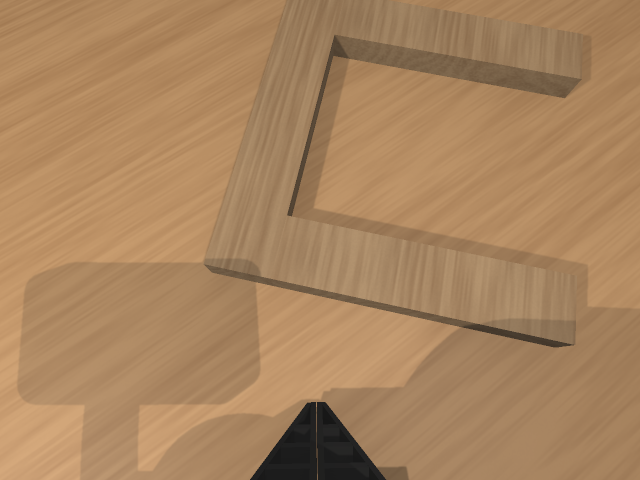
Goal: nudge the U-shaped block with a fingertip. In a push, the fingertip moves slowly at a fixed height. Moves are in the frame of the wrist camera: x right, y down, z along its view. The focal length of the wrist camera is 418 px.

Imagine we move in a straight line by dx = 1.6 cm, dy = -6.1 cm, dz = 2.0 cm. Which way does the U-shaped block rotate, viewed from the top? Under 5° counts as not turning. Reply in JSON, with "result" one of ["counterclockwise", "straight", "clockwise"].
{"result": "straight"}
